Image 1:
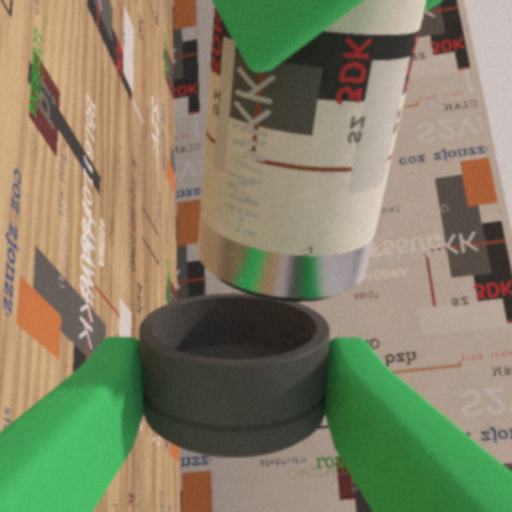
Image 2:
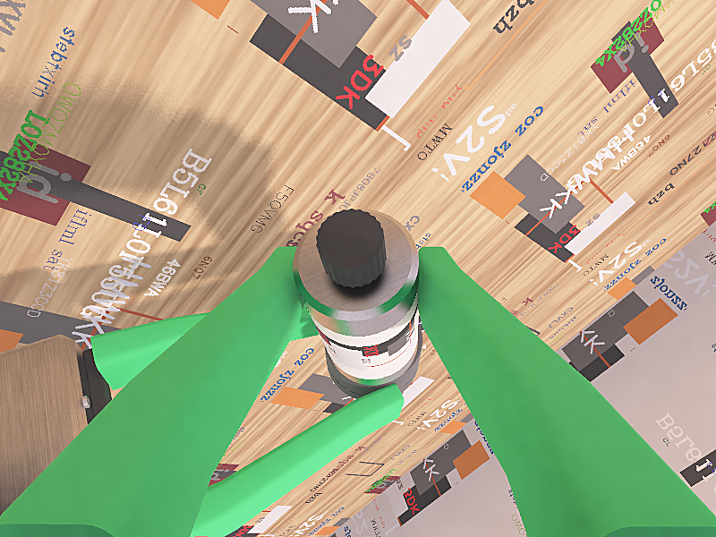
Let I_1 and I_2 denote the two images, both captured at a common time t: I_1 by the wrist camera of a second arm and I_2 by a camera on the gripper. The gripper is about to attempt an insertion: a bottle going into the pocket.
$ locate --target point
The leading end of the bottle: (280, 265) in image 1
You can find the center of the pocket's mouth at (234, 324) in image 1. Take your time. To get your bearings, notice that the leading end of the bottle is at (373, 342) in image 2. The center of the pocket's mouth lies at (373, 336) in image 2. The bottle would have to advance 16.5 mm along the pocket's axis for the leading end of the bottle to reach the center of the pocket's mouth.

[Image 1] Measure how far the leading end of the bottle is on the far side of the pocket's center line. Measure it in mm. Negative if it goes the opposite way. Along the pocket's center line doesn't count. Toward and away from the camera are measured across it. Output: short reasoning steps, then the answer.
Image 1: leading end at (280, 265), pocket at (234, 324)
Image 2: leading end at (373, 342), pocket at (373, 336)
Let g be the gap along the axis, d the offset away from image 1's camera, and s the offset to the right in image 1
s ≈ 10.4 mm
In image 1 it looks 13.2 mm out along the axis: 0.93 g + 0.38 d - 0.01 s = 13.2
In image 2 it looks 0.0 mm across the axis (right is positive): 0.9 d + 0.44 s = 0.0
Solving: g = 16.4 mm, d = -5.1 mm
=> -5.1
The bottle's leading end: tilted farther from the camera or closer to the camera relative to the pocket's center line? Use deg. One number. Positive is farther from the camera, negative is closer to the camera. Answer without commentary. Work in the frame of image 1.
8
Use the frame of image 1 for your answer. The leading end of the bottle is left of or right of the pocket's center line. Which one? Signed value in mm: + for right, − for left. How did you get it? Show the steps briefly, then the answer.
Leading end at (280, 265), pocket at (234, 324)
Gap along the axis ≈ 16.5 mm
Pushed straight in, it lands at (278, 333)
Its miss has a component of 44.2 px right
Scale that way ≈ 4.25 px/mm
Offset = 44.2 / 4.25 = 10.4 mm
=> 10.4
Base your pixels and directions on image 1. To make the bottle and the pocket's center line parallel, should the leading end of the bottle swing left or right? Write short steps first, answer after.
Leading end at (280, 265)
30 mm back along its center line: (300, 128)
If it were straight, that would be at (285, 123)
The difference has a component of 14.5 px right
At about 4.98 px/mm, that's 14.5 / 4.98 = 2.9 mm
Its rear end leans asin(2.9 / 30) = 6° that way, so its leading end points left
=> Right
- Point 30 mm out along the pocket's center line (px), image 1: (234, 198)
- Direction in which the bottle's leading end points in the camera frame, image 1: [-0.10, 0.82, 0.56]
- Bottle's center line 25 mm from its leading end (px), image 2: (368, 320)
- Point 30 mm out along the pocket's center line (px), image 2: (374, 301)
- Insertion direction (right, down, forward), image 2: [0.01, 0.58, 0.81]
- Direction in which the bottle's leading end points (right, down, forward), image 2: [0.10, 0.45, 0.89]
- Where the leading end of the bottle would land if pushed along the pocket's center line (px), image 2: (372, 359)
